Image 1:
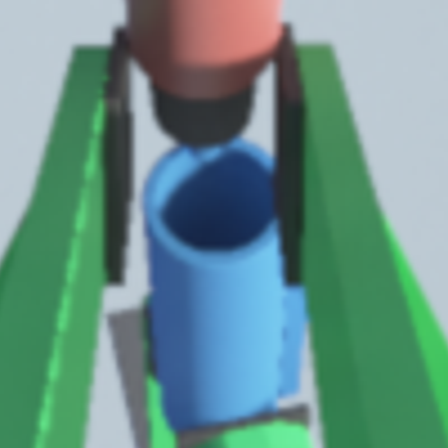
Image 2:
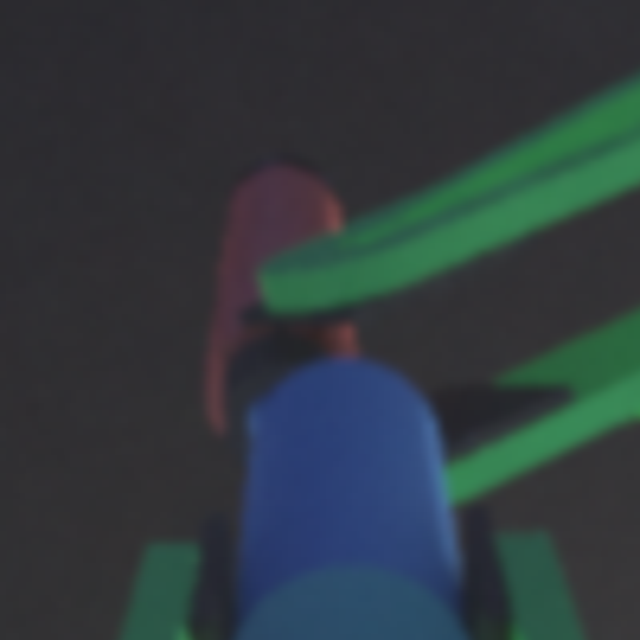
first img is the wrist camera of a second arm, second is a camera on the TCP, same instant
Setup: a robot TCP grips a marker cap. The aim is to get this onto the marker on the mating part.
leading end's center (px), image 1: (216, 198)
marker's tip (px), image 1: (202, 146)
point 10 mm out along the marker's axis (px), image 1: (203, 194)
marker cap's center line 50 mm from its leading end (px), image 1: (218, 385)
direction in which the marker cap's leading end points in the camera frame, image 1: [-0.06, -0.51, -0.86]
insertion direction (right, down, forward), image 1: [-0.05, -0.53, -0.85]
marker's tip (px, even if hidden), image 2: (281, 443)
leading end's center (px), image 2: (344, 448)
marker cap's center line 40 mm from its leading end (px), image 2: (349, 606)
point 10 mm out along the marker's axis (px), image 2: (281, 474)
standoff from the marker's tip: 2 mm
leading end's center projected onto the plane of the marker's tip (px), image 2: (344, 443)
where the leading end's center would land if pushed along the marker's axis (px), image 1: (216, 189)

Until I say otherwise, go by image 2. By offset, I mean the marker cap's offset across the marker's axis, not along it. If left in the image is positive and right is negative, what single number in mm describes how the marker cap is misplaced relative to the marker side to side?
-5 mm

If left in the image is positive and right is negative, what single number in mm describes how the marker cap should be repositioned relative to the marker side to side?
+5 mm
